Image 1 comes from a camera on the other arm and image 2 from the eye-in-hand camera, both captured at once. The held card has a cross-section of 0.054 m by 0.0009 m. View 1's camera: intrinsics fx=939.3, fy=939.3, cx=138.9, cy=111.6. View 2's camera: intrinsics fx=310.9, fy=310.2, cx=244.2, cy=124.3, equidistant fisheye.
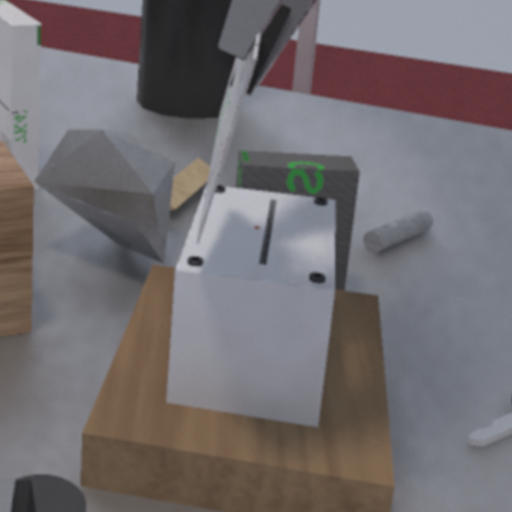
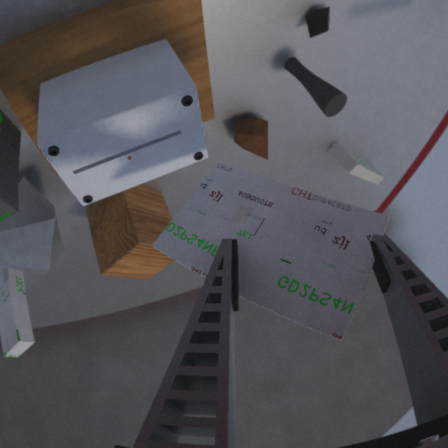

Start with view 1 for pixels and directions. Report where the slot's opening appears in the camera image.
[268, 229]
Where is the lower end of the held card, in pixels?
[210, 174]
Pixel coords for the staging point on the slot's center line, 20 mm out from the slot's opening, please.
[273, 175]
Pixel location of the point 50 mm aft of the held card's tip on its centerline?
[239, 74]
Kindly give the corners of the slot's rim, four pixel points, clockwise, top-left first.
[270, 199], [277, 199], [266, 265], [258, 264]
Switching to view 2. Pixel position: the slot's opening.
[126, 152]
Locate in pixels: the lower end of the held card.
[187, 201]
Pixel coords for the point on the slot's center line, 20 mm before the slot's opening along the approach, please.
[136, 184]
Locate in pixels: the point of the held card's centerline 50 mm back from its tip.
[283, 243]
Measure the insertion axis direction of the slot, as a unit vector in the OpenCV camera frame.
[-0.46, -0.63, 0.63]
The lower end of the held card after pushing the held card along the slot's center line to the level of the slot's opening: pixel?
[170, 164]
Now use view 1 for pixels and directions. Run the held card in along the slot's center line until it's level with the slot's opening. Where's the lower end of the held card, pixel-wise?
[204, 243]
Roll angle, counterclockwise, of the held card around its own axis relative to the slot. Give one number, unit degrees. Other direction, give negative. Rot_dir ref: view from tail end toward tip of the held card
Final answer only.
3
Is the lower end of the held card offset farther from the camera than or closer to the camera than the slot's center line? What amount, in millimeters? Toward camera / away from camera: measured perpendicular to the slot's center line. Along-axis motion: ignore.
Closer, 17 mm
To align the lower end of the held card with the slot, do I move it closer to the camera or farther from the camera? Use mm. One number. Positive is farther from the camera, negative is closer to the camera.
17
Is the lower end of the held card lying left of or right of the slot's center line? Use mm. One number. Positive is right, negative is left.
-21
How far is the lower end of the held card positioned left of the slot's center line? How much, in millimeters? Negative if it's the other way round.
21
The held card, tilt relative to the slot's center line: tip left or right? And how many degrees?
Left, 8°
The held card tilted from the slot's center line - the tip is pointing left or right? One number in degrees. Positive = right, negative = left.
-8
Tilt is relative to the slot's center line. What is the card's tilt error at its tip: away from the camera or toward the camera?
The tip is off by 33° away from the camera.
